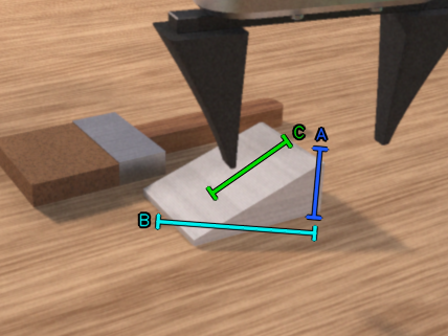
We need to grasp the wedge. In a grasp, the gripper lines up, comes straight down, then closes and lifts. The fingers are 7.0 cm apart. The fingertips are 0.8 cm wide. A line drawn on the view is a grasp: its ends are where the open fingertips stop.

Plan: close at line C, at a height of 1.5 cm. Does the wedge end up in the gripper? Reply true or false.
false
